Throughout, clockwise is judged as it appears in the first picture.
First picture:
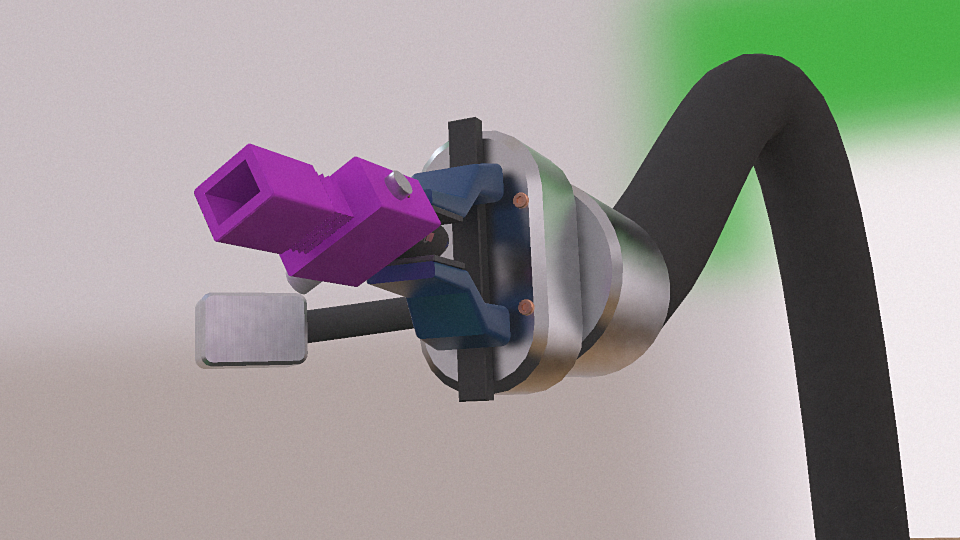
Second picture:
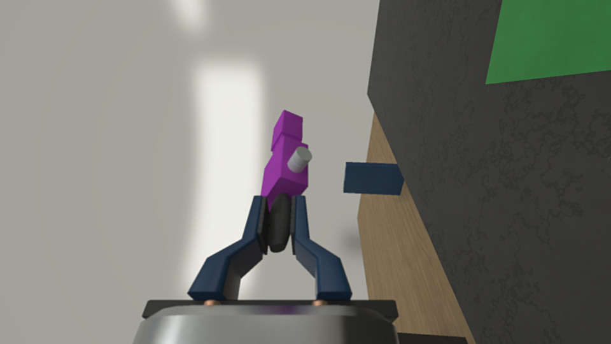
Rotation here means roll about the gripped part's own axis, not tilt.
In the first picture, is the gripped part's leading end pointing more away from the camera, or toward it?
Toward
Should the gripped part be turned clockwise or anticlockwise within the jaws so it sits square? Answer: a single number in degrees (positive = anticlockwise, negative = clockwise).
-27
